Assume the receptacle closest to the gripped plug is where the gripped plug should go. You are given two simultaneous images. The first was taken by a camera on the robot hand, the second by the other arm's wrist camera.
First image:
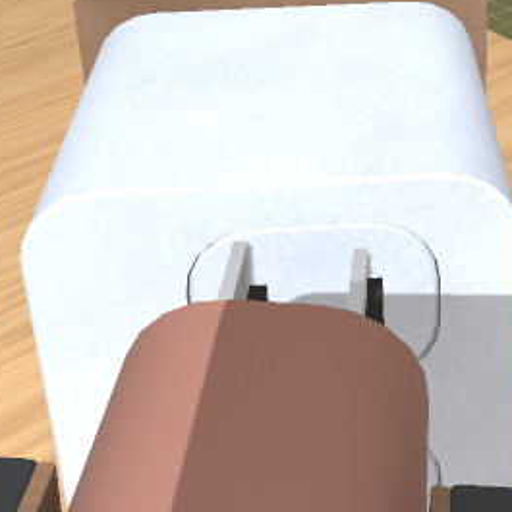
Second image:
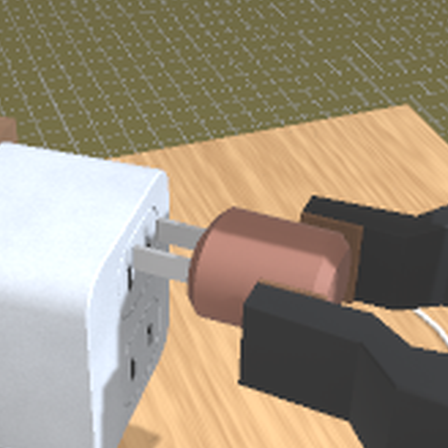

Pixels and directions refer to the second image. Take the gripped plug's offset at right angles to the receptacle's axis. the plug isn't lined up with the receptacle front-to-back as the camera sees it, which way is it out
forward, toward the camera
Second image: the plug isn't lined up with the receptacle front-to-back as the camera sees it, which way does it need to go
back, away from the camera
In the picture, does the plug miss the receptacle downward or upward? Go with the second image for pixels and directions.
It misses upward in the picture.
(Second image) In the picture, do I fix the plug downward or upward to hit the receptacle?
Fix it downward in the picture.
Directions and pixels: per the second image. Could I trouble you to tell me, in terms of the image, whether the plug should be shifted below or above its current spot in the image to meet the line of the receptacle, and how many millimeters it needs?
Below, 5.0 mm
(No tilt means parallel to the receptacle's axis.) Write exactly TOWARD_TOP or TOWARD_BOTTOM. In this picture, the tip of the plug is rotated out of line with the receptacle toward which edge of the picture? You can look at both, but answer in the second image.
TOWARD_TOP
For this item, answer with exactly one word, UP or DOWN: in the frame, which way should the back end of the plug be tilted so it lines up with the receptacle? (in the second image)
UP
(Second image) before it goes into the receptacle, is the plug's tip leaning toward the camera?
no
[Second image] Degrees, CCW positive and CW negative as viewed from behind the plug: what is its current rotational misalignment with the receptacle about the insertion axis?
-3°
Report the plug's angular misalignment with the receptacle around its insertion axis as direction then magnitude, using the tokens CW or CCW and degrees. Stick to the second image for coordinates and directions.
CW 3
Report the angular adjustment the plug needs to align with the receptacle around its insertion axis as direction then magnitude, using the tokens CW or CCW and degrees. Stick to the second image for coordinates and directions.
CCW 3
